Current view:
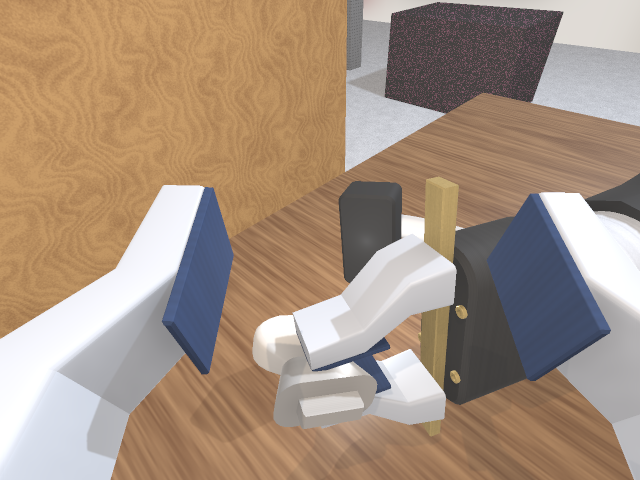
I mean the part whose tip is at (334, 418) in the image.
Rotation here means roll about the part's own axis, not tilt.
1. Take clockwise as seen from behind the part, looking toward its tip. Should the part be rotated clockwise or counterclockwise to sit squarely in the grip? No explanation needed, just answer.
Clockwise

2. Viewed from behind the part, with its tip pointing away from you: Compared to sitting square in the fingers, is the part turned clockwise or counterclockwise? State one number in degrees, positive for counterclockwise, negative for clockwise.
16.2

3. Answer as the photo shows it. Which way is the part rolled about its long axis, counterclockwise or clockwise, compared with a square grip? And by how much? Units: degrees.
Clockwise, 16.2°

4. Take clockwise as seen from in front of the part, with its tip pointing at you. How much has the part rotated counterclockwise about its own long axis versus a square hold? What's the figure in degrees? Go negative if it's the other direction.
-16.2

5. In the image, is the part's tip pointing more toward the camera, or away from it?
Toward
